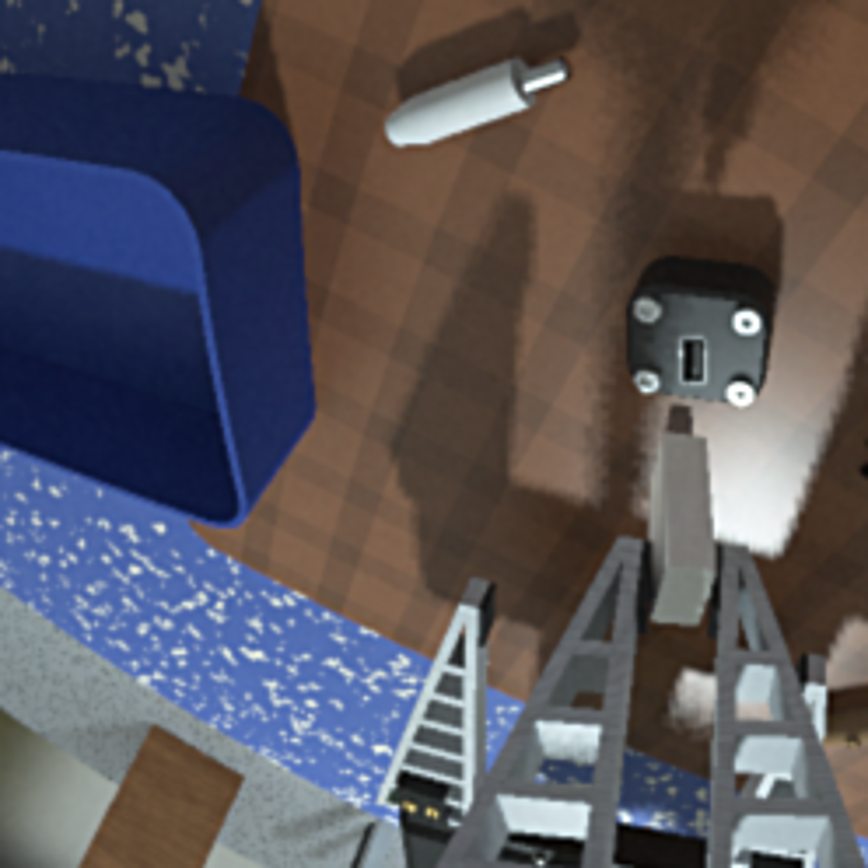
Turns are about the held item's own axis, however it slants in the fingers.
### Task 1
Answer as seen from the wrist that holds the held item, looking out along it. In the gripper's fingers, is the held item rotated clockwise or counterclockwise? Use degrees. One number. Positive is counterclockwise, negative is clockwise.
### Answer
-10
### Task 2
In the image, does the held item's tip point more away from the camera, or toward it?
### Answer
away
